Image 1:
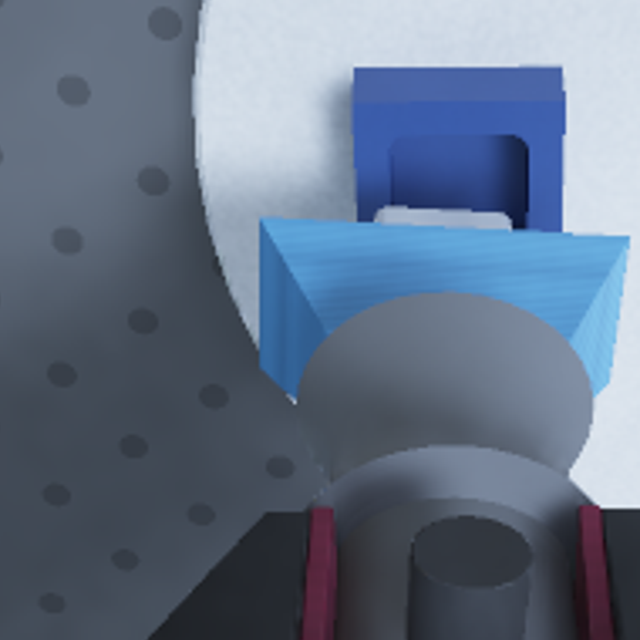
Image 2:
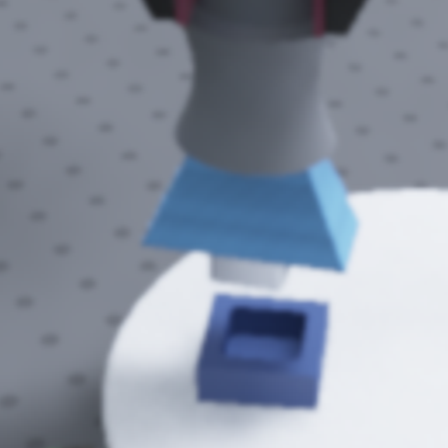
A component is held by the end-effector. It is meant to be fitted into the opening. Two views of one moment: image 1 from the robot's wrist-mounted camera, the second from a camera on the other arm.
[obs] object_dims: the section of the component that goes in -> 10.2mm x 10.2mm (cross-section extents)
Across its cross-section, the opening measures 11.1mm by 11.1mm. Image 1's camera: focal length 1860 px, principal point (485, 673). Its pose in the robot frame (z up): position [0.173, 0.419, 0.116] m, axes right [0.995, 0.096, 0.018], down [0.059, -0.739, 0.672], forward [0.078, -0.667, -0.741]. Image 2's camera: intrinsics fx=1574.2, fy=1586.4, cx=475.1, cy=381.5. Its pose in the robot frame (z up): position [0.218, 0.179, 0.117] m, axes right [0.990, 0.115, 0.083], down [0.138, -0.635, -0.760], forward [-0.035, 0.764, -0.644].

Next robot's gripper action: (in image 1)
Turn the component 4.4° counterclockwise, as seen from its tail end. Shift the component 1.6 mm right. Then slide it straight in.
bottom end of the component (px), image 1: (439, 268)
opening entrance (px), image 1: (459, 199)
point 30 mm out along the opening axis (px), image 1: (462, 409)
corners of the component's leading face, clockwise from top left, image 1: (378, 206), (508, 213), (497, 326), (373, 320)
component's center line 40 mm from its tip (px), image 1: (453, 593)
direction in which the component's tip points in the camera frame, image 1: [-0.04, -0.66, 0.75]
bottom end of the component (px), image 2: (252, 266)
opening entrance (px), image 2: (264, 332)
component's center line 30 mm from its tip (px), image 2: (256, 64)
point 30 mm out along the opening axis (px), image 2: (264, 146)
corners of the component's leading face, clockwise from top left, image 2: (224, 241), (295, 251), (281, 292), (208, 282)
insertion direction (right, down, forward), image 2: [-0.08, 0.76, 0.64]
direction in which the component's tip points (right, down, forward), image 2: [-0.11, 0.77, 0.63]
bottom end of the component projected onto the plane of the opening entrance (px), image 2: (253, 331)
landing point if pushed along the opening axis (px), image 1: (439, 198)
